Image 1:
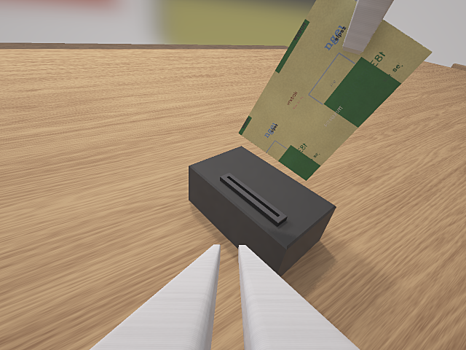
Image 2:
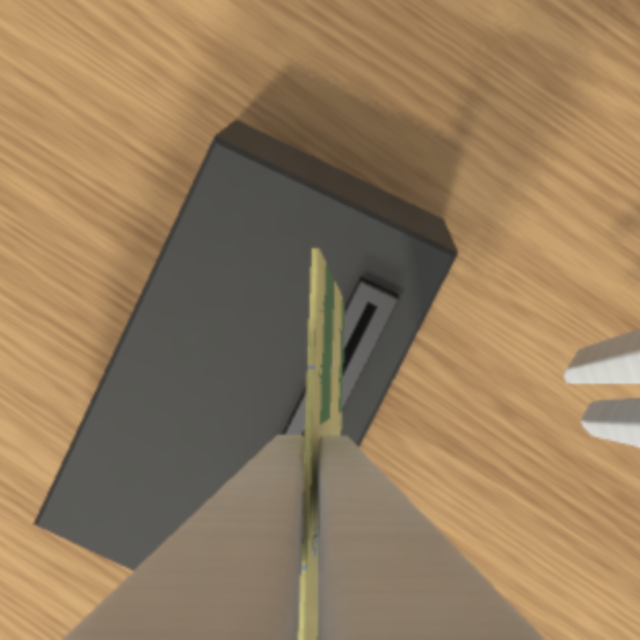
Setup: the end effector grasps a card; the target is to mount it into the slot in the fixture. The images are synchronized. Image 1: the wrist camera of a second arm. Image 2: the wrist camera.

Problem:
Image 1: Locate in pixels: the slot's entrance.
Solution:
(251, 194)

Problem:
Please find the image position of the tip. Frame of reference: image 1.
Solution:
(272, 156)

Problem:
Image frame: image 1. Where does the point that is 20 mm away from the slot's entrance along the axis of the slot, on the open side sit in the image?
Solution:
(255, 174)

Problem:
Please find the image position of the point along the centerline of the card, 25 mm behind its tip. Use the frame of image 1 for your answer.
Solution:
(294, 127)

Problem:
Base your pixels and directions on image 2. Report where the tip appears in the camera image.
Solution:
(338, 434)

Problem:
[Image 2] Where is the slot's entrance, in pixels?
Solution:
(323, 402)

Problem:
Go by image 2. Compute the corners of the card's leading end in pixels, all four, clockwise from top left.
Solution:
(340, 308), (344, 308), (336, 568), (332, 568)

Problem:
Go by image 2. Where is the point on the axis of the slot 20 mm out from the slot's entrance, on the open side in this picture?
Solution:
(320, 435)

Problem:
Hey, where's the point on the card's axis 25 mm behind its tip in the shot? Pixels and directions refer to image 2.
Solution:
(332, 441)

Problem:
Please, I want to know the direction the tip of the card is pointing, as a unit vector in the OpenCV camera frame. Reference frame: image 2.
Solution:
[0.06, 0.23, 0.97]

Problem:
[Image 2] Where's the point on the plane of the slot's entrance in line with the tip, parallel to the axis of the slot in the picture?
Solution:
(342, 366)

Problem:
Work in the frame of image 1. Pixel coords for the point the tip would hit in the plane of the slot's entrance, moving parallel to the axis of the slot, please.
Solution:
(260, 202)

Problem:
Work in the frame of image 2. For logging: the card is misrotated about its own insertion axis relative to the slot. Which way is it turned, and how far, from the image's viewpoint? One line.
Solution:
counterclockwise 25 degrees

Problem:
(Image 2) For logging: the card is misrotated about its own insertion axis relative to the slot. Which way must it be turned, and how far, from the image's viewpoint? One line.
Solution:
clockwise 25 degrees

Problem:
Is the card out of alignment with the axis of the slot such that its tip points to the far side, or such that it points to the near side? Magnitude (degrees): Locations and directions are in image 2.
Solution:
20° to the far side

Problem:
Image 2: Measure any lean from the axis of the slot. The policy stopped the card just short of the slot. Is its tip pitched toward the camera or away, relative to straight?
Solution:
Its tip is pitched away from the camera.

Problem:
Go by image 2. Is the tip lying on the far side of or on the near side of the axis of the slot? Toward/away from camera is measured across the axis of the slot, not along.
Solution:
near side

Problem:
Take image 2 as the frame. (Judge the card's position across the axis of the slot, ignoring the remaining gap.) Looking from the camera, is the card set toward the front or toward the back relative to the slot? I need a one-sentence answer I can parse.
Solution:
It is set toward the front.

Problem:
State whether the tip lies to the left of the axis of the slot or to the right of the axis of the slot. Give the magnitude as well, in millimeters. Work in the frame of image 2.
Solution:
3.9 mm right

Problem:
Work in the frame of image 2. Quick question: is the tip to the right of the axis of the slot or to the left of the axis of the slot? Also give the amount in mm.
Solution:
3.9 mm right

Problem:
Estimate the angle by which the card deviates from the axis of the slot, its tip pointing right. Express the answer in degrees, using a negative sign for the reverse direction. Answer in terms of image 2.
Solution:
3
